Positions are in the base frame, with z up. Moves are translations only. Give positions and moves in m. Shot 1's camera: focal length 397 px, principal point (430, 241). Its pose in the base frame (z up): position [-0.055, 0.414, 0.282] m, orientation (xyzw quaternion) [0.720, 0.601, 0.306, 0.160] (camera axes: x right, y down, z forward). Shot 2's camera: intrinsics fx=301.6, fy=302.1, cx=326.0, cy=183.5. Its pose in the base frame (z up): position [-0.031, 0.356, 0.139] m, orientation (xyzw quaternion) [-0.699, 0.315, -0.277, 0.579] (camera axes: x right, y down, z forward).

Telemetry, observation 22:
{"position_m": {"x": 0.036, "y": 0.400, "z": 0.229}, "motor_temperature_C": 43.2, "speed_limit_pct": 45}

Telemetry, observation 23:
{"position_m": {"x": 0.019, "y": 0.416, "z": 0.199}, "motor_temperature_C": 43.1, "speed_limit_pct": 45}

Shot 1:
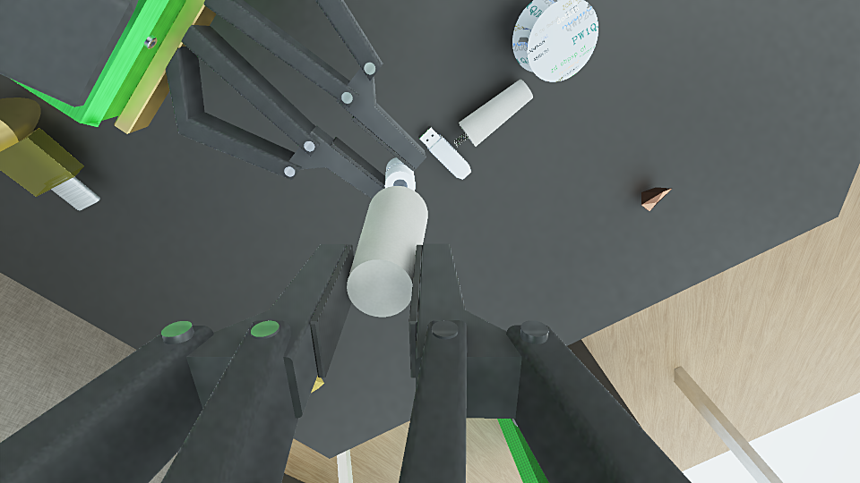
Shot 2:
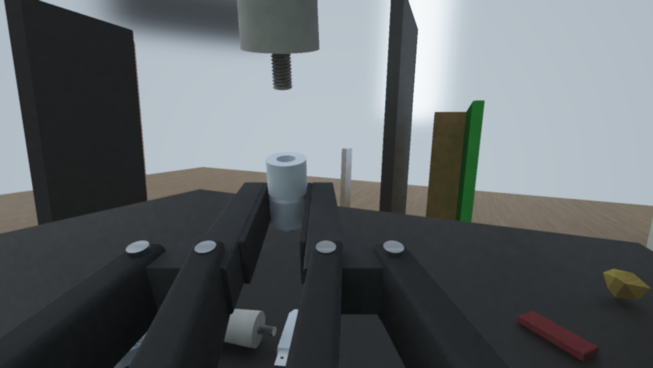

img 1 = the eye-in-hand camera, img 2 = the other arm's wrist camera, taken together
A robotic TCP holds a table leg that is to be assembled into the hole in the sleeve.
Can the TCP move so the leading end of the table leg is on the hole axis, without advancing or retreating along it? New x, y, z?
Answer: {"x": 0.019, "y": 0.416, "z": 0.199}

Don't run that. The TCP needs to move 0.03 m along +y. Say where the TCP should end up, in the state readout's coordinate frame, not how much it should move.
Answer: {"x": 0.019, "y": 0.446, "z": 0.199}
